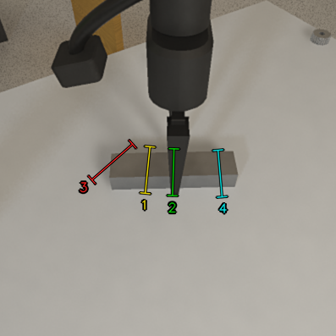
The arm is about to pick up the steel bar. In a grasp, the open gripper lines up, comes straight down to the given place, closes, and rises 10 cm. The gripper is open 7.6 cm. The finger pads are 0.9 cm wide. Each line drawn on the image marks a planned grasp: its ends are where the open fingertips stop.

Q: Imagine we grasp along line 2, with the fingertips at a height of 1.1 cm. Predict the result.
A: It's held firmly, and lifts cleanly.
